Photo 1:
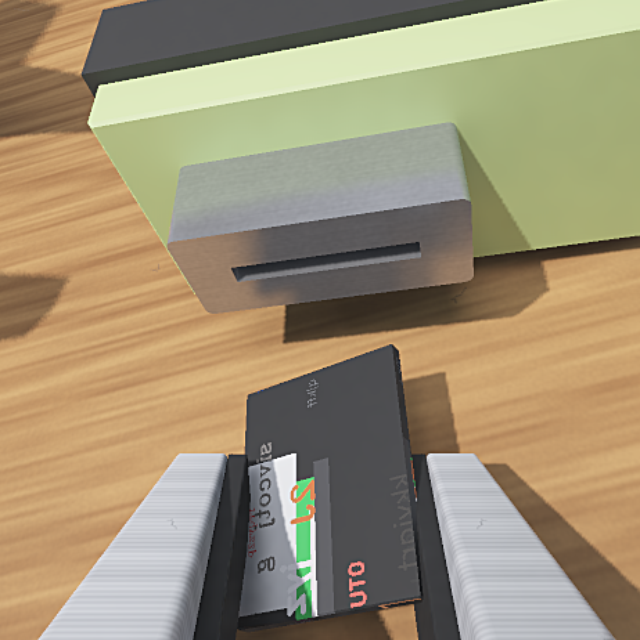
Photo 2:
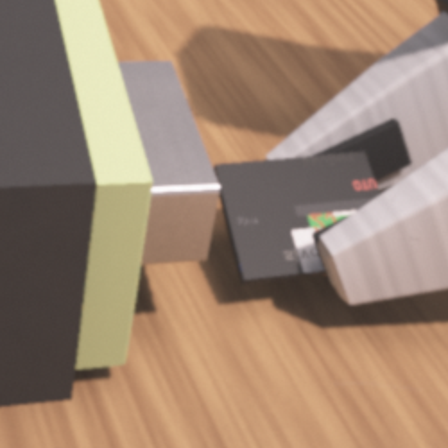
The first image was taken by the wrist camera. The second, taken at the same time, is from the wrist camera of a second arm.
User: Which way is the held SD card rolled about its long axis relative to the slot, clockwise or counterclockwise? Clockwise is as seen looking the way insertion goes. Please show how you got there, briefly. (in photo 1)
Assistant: Across its leading end, its midline runs from (251, 396) to (395, 346)
Matched to the slot, that would run from (238, 384) to (403, 361)
So it's rolled about 20° counterclockwise
Final answer: counterclockwise
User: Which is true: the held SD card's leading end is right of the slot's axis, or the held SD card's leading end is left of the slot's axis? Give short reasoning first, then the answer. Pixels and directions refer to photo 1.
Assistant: Leading end at (319, 372), slot at (325, 262)
Gap along the axis ≈ 8.8 mm
Pushed straight in, it lands at (319, 321)
Its miss has a component of 6.2 px left
Scale that way ≈ 7.11 px/mm
Offset = 6.2 / 7.11 = 0.9 mm
Final answer: left
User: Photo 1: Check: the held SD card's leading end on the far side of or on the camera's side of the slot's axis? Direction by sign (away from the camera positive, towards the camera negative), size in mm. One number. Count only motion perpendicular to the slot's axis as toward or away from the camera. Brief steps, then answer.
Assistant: Photo 1: leading end at (319, 372), slot at (325, 262)
Photo 2: leading end at (226, 222), slot at (187, 154)
Let g be the gap along the axis, d the offset away from photo 1's camera, and s the offset to the right in photo 1
s ≈ -0.9 mm
In photo 1 it looks 15.6 mm out along the axis: 0.78 g + 0.63 d = 15.6
In photo 2 it looks 7.0 mm out along the axis: 0.97 g - 0.12 d - 0.23 s = 7.0
Solving: g = 8.7 mm, d = 14.0 mm
Final answer: 14.0
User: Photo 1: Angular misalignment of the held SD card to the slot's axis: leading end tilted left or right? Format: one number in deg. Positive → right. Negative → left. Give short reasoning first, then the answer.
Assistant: Leading end at (319, 372)
30 mm back along its center line: (327, 597)
If it were straight, that would be at (320, 599)
The difference has a component of 6.2 px right
At about 8.71 px/mm, that's 6.2 / 8.71 = 0.7 mm
Its rear end leans asin(0.7 / 30) = 1° that way, so its leading end points left
Final answer: -1
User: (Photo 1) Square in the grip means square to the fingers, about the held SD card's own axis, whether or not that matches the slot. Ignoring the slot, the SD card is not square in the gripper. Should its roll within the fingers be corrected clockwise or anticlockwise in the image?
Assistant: Clockwise
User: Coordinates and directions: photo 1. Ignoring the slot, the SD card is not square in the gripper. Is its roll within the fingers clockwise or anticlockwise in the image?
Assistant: Anticlockwise
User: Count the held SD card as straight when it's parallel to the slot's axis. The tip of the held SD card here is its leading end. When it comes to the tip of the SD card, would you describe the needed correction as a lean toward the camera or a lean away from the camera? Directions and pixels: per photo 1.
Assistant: Toward
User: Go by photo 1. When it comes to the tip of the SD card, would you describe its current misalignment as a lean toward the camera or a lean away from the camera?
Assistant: Away
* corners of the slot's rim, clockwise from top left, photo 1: (230, 267), (419, 241), (421, 257), (237, 282)
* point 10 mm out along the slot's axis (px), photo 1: (325, 325)
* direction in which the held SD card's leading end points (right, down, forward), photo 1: [-0.03, -0.80, 0.60]
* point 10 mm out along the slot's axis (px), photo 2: (239, 152)
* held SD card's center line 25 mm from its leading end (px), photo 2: (349, 210)
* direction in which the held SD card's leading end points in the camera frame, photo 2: [-0.96, 0.03, -0.28]
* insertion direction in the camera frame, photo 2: [-0.96, 0.00, -0.27]
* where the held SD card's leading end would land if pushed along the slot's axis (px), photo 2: (181, 224)
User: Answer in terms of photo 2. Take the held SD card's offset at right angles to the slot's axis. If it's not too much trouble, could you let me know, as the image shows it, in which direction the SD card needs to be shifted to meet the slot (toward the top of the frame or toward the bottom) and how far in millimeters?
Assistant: Toward the top of the frame, 12.6 mm
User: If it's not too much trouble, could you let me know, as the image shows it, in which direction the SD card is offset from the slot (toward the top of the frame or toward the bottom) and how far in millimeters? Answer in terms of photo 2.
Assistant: Toward the bottom of the frame, 12.6 mm
